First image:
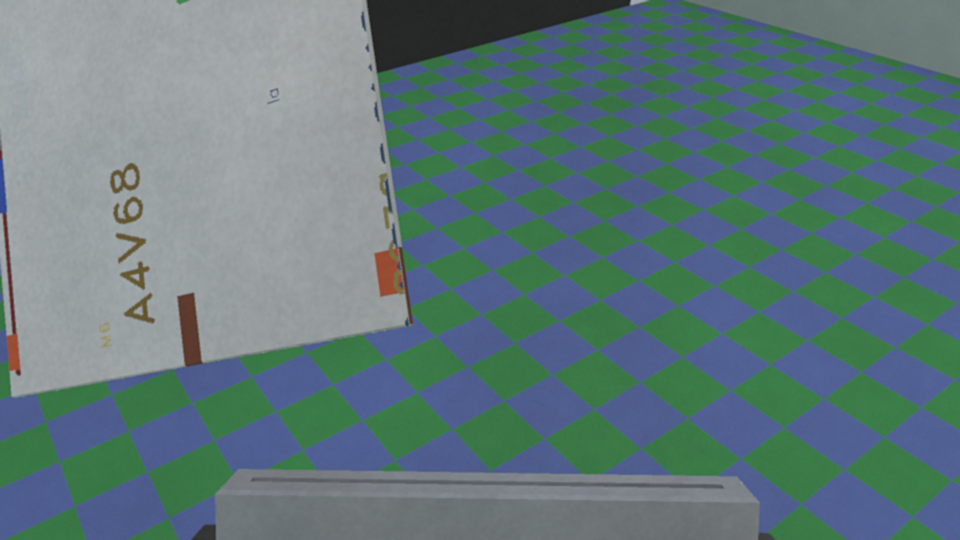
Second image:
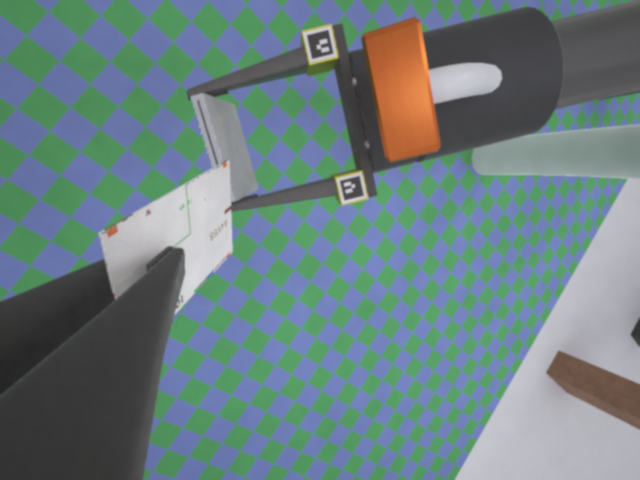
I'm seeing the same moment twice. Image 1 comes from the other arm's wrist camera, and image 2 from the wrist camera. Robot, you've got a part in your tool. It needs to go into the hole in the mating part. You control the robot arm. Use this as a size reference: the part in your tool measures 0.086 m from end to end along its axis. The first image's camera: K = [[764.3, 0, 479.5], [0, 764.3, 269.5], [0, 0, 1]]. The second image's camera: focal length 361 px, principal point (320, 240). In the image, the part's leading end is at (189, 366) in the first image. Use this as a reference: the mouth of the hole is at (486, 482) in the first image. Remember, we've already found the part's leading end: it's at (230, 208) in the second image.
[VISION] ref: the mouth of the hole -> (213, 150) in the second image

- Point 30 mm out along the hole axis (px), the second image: (191, 151)
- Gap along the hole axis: 14.4 mm
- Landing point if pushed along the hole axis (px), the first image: (193, 495)
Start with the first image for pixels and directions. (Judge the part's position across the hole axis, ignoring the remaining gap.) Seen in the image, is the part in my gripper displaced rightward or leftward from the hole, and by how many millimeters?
Leftward, 32.4 mm
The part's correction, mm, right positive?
32.4 mm
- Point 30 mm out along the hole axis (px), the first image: (489, 222)
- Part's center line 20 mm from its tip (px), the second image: (212, 223)
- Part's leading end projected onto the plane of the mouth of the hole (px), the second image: (238, 204)
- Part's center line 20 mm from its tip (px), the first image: (170, 186)
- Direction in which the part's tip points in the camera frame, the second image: [0.23, -0.45, 0.86]
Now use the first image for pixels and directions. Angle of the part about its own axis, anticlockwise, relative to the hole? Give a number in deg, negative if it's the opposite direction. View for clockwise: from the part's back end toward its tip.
-20.6
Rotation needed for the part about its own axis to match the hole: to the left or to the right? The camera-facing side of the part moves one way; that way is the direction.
Right
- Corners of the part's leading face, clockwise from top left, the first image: (19, 396), (396, 328), (400, 328), (26, 395)
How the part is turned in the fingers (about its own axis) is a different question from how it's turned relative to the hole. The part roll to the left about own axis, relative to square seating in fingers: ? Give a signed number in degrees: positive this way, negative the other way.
+0.1
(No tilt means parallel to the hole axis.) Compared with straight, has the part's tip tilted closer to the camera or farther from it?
Closer to the camera.
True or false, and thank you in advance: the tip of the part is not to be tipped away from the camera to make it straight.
False
